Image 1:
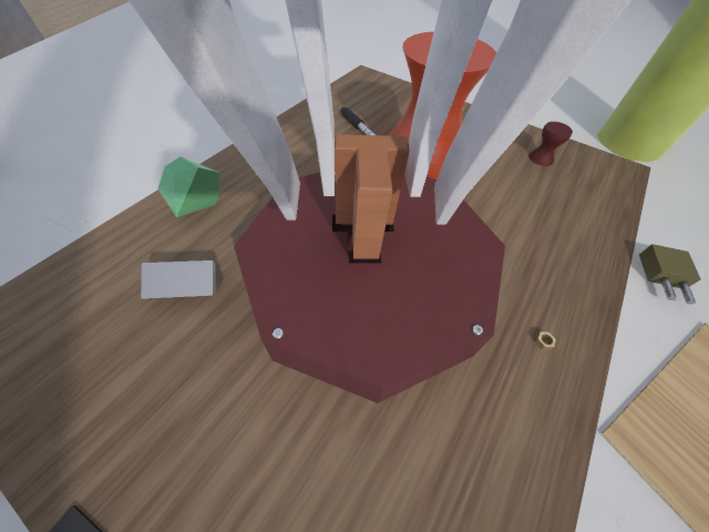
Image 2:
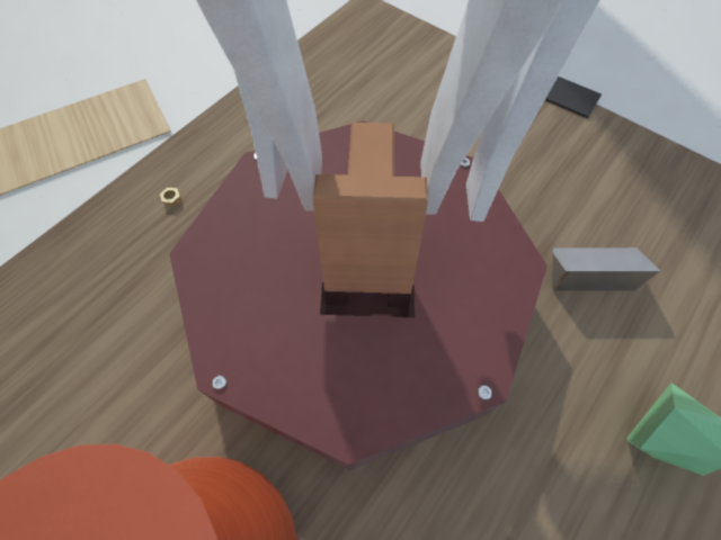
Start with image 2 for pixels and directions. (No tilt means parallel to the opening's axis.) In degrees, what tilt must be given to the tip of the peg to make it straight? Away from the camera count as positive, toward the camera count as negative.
+5°

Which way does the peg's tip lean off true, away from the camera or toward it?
Toward

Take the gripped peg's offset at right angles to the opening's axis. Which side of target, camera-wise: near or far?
Far.
